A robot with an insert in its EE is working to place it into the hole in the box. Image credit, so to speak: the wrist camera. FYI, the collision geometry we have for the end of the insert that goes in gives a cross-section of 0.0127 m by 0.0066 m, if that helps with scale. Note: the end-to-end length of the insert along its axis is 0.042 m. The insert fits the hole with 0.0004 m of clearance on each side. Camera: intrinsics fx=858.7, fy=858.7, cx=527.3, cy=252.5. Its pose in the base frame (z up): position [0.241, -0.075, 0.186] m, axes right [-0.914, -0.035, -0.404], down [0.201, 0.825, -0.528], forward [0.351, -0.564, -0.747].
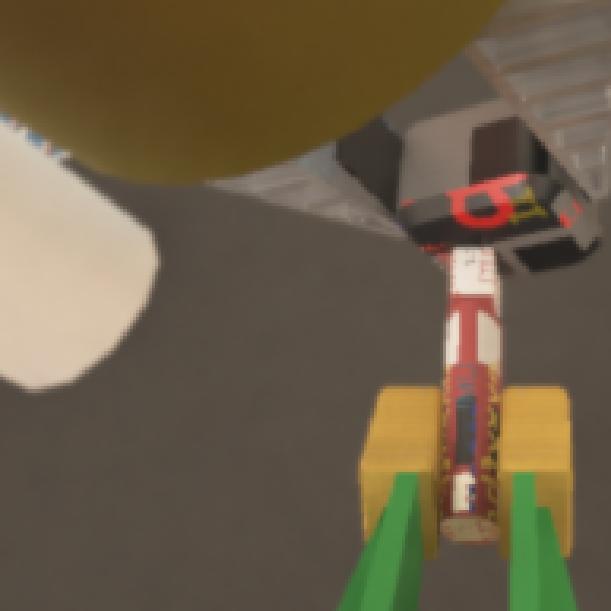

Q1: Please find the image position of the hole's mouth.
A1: [478, 258]
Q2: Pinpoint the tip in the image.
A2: [476, 266]
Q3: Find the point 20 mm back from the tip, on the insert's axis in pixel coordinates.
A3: [473, 382]
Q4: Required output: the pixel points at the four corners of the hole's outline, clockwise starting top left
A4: [438, 242], [480, 232], [517, 273], [477, 282]
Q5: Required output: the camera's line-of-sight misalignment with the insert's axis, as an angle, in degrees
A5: 61
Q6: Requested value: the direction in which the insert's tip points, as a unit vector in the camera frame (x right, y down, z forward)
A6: [-0.01, -0.87, 0.49]
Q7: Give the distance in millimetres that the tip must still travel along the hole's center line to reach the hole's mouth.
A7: 0.4 mm
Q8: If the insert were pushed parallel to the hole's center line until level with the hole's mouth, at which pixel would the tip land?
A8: [476, 264]
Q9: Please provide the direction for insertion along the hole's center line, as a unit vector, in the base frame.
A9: [0.00, -1.00, 0.06]
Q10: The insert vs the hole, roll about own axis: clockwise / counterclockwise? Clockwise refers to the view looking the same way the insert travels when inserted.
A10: Clockwise
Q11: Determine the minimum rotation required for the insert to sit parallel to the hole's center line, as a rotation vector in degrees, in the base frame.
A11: [2, 0, 0]
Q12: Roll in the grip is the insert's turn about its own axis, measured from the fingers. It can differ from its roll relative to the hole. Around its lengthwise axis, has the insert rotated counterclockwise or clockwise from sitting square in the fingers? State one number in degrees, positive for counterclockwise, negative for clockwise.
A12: 3
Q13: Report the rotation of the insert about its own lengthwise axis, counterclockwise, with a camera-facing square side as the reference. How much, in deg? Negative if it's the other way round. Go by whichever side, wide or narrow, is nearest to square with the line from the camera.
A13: 6
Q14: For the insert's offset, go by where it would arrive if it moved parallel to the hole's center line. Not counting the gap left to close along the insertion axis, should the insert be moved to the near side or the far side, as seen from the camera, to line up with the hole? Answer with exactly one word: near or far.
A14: near
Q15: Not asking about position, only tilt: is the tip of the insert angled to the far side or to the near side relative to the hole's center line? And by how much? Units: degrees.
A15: 2 deg to the near side
